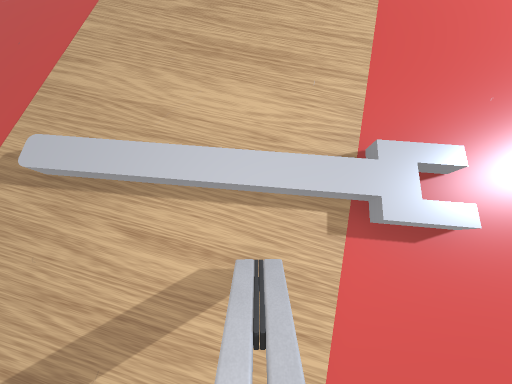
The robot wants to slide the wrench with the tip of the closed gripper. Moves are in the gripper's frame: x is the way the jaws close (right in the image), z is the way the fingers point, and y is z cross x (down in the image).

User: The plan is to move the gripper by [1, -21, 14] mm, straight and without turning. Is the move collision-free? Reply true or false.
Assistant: true

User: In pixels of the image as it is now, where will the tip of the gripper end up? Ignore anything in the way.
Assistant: [260, 221]
